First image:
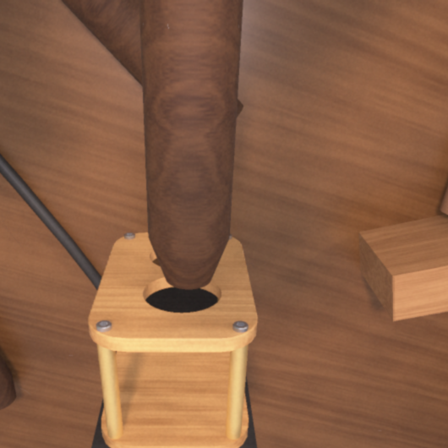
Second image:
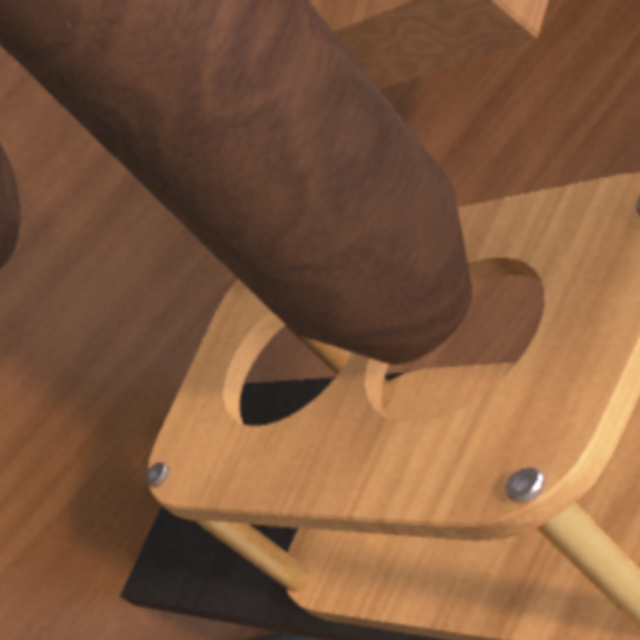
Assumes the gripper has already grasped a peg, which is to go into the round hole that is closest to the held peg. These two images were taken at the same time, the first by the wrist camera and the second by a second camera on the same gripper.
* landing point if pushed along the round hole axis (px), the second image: (431, 330)
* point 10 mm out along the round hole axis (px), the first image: (182, 263)

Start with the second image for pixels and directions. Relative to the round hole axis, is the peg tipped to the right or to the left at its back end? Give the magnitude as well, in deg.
right, 1°

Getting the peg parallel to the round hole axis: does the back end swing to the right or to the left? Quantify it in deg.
left, 1°
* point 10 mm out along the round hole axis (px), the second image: (409, 298)
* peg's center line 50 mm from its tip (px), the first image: (190, 105)

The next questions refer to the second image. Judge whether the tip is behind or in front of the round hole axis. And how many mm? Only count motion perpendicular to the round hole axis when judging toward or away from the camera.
behind, 4.1 mm

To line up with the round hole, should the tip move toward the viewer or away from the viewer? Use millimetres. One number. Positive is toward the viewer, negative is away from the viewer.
4.1
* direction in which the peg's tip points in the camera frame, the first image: [-0.01, 0.84, 0.54]
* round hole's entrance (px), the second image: (449, 340)
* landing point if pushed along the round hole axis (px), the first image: (188, 287)
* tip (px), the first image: (188, 278)
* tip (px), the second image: (419, 317)
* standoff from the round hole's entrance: 3.2 mm
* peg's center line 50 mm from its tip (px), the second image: (190, 62)
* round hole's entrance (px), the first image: (182, 292)
